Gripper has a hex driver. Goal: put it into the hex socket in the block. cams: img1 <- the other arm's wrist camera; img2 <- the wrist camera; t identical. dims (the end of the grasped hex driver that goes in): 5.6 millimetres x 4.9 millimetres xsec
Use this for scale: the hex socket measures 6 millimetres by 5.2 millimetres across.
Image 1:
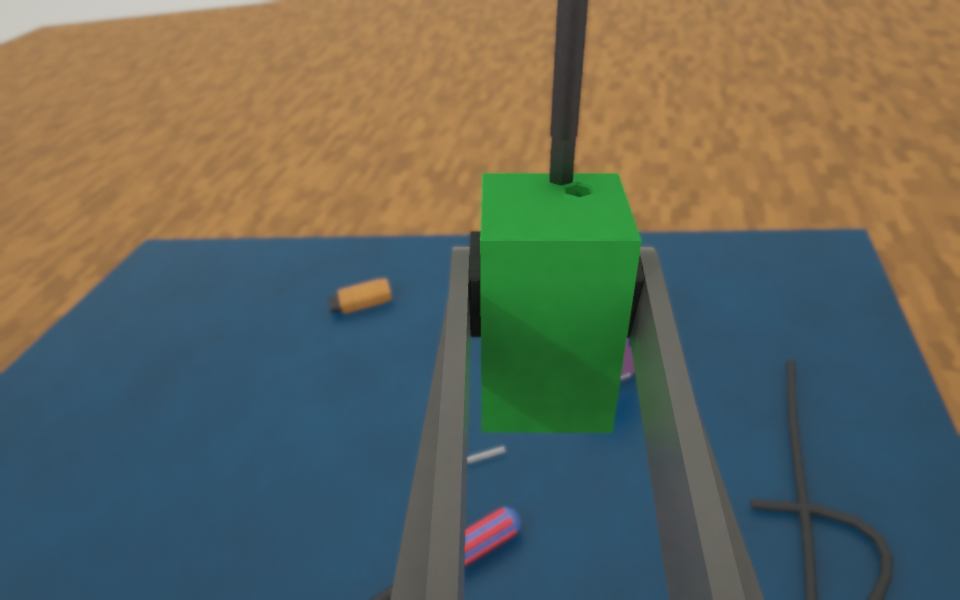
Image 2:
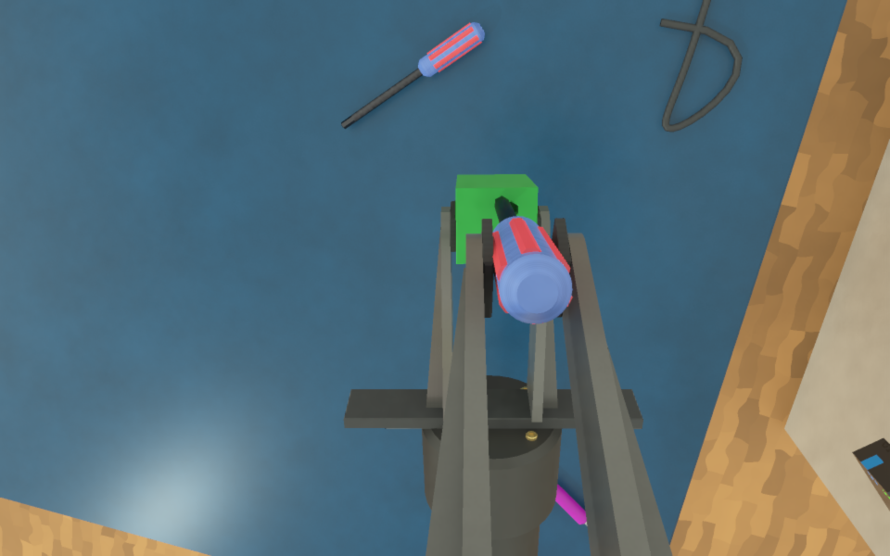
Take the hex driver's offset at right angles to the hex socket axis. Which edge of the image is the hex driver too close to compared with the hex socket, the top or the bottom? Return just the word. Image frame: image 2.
top
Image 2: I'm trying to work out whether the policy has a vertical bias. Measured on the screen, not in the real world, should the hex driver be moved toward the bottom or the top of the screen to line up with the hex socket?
Bottom
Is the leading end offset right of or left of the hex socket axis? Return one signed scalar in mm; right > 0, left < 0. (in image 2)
-3.5
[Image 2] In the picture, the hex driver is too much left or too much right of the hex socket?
Too much left
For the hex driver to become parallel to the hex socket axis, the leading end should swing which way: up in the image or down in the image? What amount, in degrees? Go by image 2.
0°
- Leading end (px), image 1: (560, 180)
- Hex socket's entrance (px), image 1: (578, 189)
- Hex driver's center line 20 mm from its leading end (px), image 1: (567, 85)
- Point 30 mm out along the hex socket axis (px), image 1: (590, 39)
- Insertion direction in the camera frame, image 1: [0.01, 0.81, 0.59]
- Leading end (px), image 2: (501, 203)
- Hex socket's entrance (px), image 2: (510, 209)
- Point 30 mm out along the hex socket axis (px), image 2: (517, 223)
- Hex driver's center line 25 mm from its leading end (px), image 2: (505, 214)
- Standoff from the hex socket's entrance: 0.8 mm
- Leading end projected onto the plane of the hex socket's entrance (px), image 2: (501, 203)
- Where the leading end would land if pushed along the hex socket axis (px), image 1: (560, 183)
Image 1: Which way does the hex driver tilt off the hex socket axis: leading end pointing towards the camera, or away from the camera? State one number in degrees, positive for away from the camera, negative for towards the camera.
0
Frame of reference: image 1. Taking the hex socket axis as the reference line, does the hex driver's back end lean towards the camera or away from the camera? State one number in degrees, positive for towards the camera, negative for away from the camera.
0
